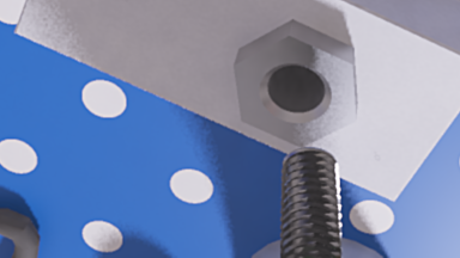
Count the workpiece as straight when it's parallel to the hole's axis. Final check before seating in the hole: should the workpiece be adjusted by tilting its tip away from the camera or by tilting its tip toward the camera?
It should be adjusted by tilting its tip 9° away from the camera.
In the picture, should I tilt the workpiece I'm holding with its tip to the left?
No
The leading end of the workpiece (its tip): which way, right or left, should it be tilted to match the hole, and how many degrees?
Right, 7°
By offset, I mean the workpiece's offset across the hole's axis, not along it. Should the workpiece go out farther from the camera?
No
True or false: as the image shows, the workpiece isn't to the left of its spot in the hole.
True
